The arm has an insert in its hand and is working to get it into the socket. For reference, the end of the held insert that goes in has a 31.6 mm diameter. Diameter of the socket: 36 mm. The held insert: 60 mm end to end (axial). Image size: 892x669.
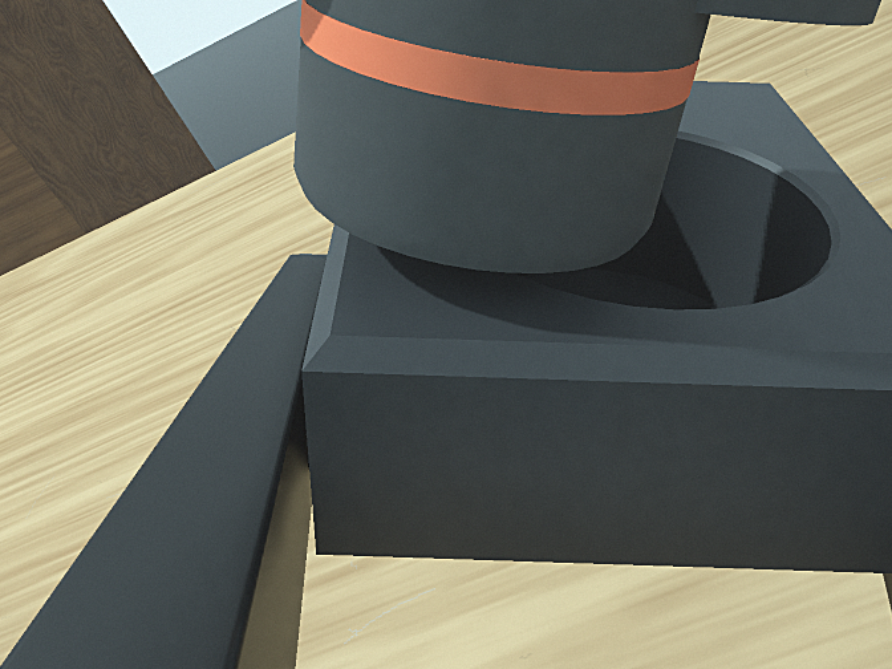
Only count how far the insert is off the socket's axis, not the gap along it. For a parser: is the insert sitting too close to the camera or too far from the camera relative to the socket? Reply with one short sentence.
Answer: It is too close to the camera.
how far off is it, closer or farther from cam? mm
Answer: closer, 7.7 mm
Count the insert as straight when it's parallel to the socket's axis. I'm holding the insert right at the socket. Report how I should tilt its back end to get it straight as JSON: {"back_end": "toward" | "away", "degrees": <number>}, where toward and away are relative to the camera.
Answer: {"back_end": "toward", "degrees": 7.1}
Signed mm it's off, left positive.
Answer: 14.8 mm
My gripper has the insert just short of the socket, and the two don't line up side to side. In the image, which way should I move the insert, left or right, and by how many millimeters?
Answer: Right, 14.8 mm
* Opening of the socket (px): [634, 199]
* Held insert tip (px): [471, 196]
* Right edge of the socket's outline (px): [829, 219]
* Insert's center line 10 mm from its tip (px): [490, 83]
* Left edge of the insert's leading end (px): [309, 165]
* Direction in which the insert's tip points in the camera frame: [-0.13, 0.86, 0.50]
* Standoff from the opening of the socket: 2.5 mm
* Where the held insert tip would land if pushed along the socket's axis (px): [469, 221]
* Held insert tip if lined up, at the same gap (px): [638, 175]
